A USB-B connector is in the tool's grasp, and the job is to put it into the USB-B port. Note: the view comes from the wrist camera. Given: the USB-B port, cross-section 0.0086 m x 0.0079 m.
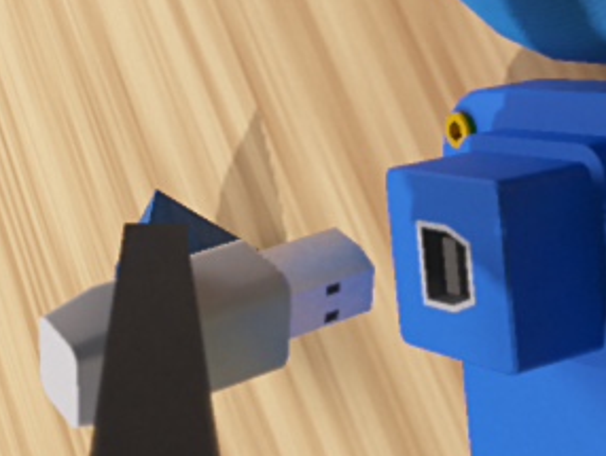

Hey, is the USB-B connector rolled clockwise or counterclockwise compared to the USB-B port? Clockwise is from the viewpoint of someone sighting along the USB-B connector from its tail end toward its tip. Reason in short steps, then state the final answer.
Across its tip, its midline runs from (352, 302) to (357, 241)
Matched to the USB-B port, that would run from (360, 306) to (349, 237)
So it's rolled about 21° clockwise
Final answer: Clockwise

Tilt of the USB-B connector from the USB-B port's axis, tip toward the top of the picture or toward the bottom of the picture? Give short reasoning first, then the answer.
Tip at (354, 272)
30 mm back along its center line: (117, 352)
If it were straight, that would be at (113, 328)
The difference has a component of 23.4 px toward the bottom of the picture
At about 9.95 px/mm, that's 23.4 / 9.95 = 2.4 mm
Its tail end leans asin(2.4 / 30) = 5° that way, so its tip points toward the top of the picture
Final answer: Up

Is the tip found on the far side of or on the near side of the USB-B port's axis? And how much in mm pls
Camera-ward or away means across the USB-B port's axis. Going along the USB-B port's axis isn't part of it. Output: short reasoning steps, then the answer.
Tip at (354, 272), USB-B port at (445, 267)
Gap along the axis ≈ 10.8 mm
Pushed straight in, it lands at (432, 253)
Its miss has a component of 9.6 px to the far side
Scale that way ≈ 5.25 px/mm
Offset = 9.6 / 5.25 = 1.8 mm
Final answer: Far side, 1.8 mm

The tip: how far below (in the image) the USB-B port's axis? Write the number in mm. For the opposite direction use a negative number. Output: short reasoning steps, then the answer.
Tip at (354, 272), USB-B port at (445, 267)
Gap along the axis ≈ 10.8 mm
Pushed straight in, it lands at (432, 253)
Its miss has a component of 16.8 px toward the top of the picture
Scale that way ≈ 8.91 px/mm
Offset = 16.8 / 8.91 = 1.9 mm
Final answer: -1.9
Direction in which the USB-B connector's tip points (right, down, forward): [0.87, -0.21, 0.45]
